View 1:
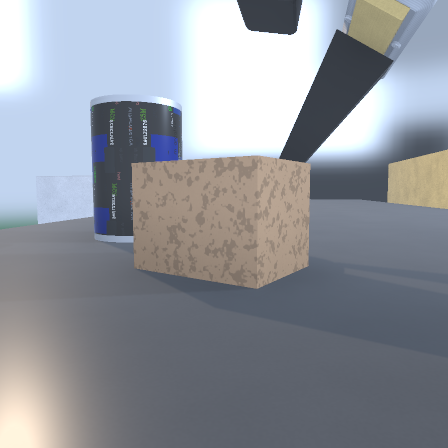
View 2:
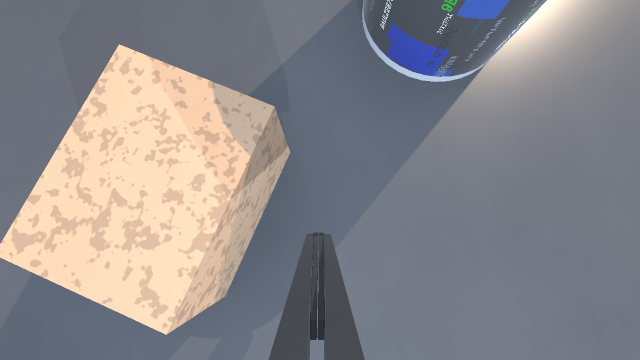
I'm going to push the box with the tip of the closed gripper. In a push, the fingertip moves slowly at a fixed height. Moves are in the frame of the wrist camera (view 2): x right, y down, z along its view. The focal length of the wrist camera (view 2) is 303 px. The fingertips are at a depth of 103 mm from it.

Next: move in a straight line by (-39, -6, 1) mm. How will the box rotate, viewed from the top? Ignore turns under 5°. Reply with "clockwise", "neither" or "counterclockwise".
clockwise
